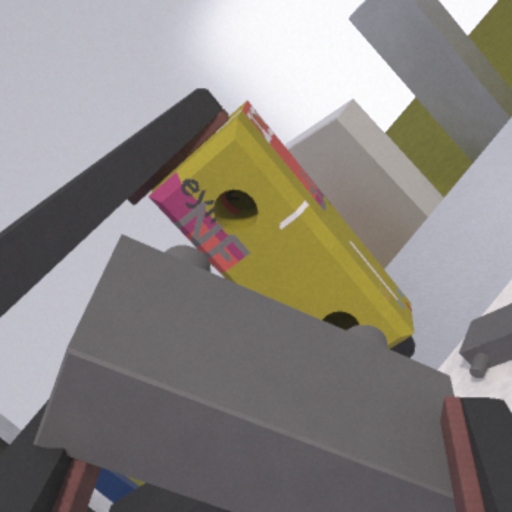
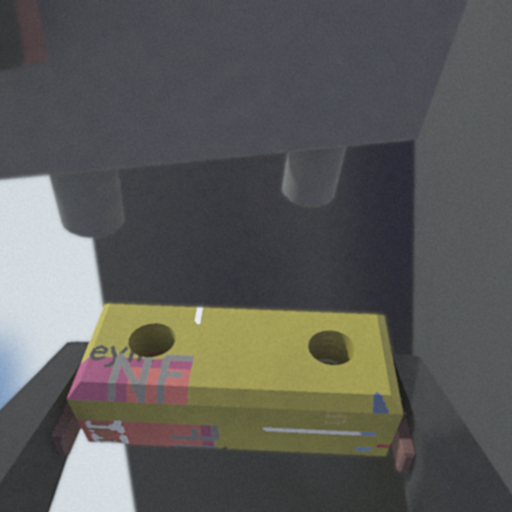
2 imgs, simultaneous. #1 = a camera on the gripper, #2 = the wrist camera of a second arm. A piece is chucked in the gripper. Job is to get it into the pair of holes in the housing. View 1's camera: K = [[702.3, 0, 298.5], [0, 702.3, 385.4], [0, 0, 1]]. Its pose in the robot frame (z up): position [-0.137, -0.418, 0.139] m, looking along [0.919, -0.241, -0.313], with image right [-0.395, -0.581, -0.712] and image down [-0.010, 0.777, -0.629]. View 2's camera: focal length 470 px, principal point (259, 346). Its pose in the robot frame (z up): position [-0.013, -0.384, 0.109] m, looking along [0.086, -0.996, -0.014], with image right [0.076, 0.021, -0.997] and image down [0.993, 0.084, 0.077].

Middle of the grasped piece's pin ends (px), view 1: (277, 305)
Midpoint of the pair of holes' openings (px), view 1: (290, 273)
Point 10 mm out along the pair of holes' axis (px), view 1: (285, 296)
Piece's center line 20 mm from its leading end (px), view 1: (269, 382)
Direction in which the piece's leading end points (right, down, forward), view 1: [0.03, -0.64, 0.77]
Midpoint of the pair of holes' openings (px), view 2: (241, 343)
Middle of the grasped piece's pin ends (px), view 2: (208, 207)
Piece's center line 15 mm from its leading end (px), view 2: (210, 101)
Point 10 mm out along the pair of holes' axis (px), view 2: (240, 302)
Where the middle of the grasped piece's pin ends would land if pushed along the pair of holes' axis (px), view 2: (217, 327)
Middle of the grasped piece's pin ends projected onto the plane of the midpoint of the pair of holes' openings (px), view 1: (290, 244)
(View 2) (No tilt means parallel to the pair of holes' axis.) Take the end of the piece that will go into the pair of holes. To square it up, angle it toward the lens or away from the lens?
Toward the lens
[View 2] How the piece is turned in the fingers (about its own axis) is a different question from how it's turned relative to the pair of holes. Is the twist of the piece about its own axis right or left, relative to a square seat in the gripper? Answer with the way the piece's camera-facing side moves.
Left
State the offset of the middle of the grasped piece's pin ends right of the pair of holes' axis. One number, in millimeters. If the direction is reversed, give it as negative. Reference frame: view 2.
-4.2
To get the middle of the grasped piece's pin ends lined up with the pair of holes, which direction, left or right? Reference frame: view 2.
Right
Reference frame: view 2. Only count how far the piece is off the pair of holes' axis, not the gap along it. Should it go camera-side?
Yes.
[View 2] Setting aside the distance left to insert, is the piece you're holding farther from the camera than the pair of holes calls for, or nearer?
Farther
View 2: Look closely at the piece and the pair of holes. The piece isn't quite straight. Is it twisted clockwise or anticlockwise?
anticlockwise
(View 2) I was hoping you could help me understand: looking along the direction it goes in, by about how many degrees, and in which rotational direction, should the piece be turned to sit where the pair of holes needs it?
24° clockwise
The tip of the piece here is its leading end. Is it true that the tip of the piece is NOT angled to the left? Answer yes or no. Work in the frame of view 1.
no
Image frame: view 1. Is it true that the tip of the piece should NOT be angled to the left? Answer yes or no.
yes
